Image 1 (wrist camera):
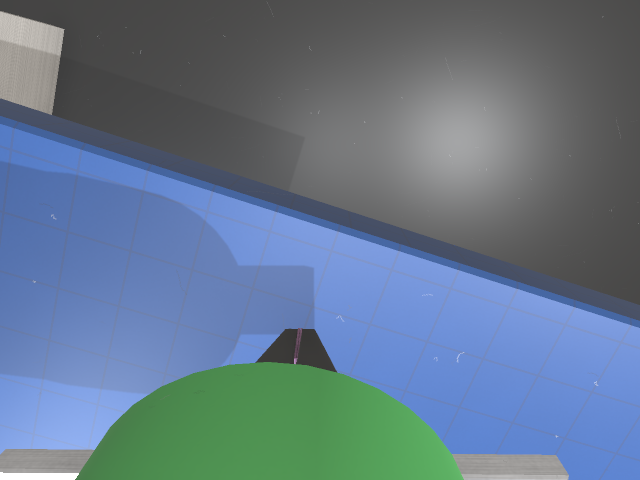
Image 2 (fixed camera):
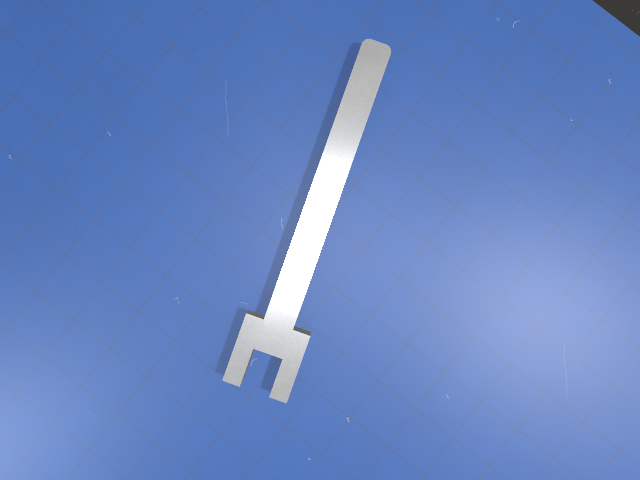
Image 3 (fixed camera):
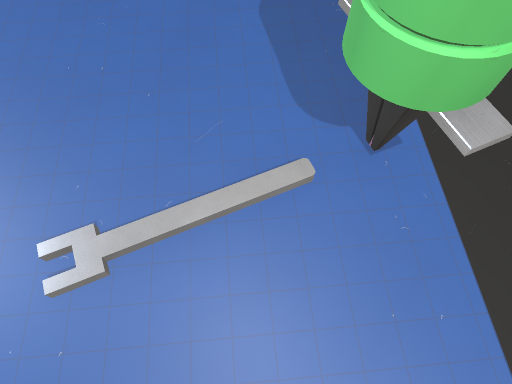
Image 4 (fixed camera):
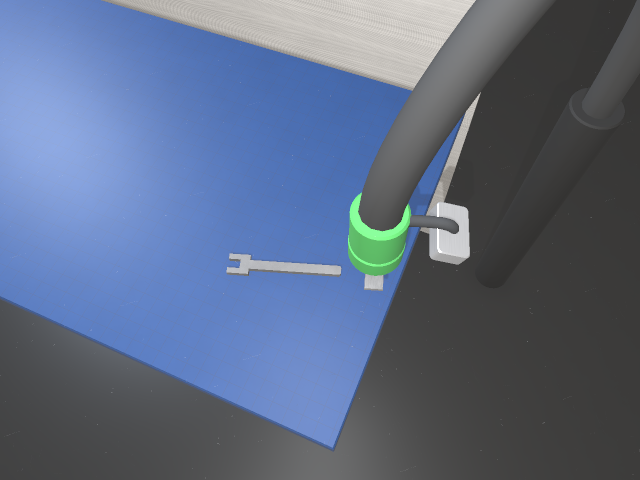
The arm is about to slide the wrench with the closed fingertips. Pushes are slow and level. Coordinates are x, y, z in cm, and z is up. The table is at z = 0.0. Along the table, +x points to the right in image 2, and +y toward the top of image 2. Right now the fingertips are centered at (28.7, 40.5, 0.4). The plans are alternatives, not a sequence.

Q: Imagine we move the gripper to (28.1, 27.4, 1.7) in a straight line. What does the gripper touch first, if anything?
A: Nothing

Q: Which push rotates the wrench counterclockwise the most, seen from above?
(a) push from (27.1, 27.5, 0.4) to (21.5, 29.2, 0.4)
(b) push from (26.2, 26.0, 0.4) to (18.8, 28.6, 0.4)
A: (a)

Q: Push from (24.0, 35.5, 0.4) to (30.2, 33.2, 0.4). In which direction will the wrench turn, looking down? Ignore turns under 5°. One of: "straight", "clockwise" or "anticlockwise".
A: clockwise

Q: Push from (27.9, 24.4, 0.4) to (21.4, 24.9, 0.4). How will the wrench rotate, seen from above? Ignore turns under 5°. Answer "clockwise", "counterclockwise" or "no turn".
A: clockwise

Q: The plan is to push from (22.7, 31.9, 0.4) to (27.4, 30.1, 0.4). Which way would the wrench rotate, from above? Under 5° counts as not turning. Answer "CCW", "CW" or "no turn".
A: CW

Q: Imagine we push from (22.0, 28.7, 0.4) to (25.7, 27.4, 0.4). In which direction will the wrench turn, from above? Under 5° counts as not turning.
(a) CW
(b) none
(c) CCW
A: a

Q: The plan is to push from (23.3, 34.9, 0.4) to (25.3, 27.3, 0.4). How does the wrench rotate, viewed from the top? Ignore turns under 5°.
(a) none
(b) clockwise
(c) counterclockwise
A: b

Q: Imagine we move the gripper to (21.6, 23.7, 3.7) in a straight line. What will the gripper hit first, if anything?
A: Nothing

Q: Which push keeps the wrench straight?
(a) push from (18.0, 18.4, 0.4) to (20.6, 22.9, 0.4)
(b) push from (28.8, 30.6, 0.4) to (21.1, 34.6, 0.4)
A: (a)

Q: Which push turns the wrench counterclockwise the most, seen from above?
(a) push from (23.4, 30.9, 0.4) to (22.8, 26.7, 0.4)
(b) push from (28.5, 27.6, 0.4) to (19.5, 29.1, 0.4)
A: (b)
